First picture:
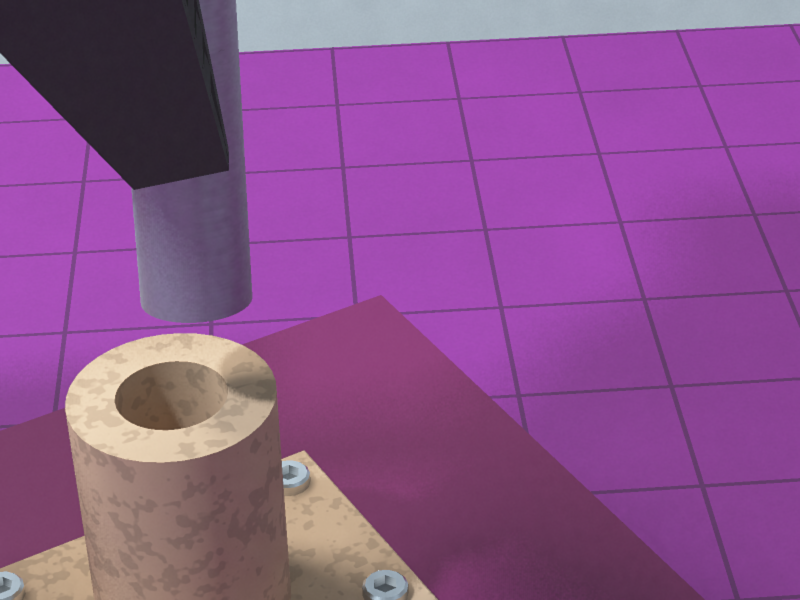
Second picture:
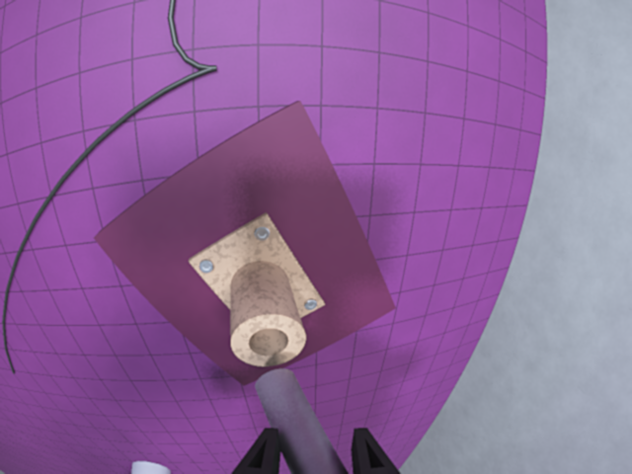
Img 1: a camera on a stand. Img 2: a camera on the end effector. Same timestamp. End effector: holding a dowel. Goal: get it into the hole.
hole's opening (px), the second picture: (268, 342)
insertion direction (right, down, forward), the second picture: [-0.24, -0.43, 0.87]
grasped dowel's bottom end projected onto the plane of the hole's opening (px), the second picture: (269, 350)
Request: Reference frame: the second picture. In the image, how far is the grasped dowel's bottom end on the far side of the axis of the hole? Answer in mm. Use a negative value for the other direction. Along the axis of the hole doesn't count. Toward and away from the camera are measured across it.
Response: 4
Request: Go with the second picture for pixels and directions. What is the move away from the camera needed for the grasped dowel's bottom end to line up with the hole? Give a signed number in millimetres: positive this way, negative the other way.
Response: -4
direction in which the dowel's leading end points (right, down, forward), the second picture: [-0.41, -0.42, 0.81]
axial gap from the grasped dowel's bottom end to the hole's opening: 14 mm
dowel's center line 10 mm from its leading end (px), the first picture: (191, 221)
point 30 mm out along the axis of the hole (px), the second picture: (283, 417)
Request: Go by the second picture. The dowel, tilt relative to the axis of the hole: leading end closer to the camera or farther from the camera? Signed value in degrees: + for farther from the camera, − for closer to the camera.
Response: -1
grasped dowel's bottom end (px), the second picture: (275, 382)
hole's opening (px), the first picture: (171, 394)
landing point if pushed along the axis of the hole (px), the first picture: (206, 393)
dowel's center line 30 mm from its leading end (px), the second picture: (313, 463)
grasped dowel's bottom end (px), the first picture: (196, 299)
